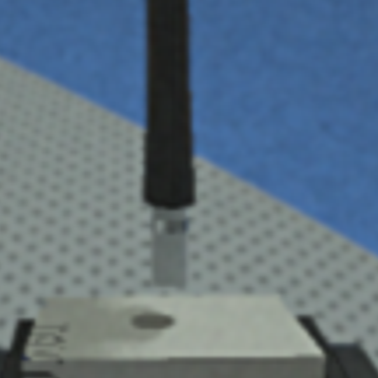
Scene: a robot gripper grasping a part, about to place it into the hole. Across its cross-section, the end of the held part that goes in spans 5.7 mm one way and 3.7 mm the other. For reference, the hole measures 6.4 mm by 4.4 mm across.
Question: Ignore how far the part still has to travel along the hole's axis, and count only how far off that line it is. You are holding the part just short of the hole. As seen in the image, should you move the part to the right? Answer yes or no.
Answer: No
